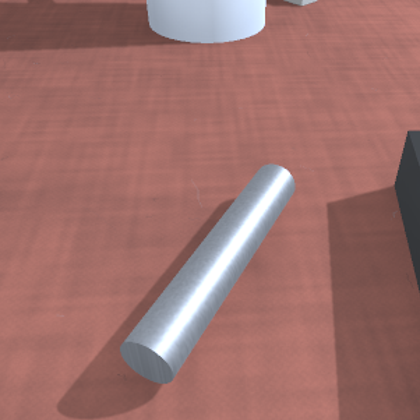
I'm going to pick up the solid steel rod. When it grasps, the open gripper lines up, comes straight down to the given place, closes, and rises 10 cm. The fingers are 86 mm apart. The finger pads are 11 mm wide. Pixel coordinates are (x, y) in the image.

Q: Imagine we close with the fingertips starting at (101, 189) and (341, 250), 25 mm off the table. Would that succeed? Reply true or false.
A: false
